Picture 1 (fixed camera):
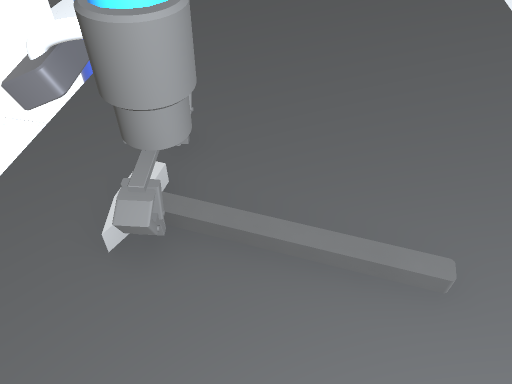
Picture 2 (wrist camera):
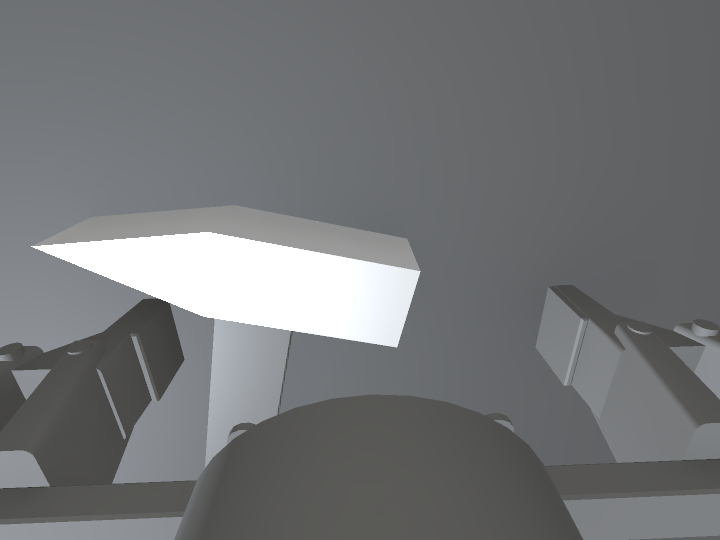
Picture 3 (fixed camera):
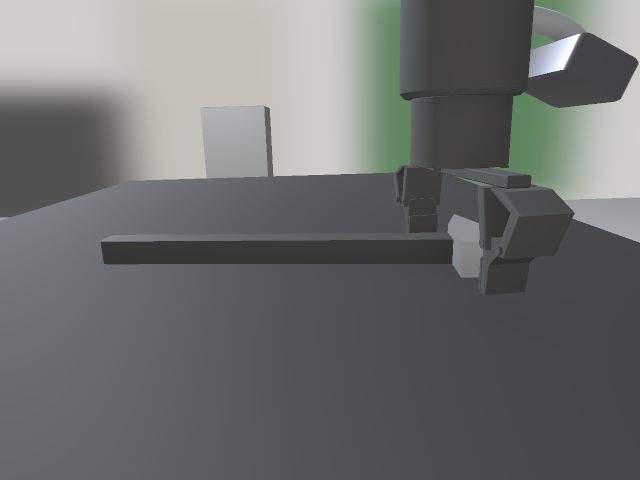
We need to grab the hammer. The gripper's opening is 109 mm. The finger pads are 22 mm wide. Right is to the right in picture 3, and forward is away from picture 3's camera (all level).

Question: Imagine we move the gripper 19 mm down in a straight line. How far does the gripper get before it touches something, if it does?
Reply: About 10 mm
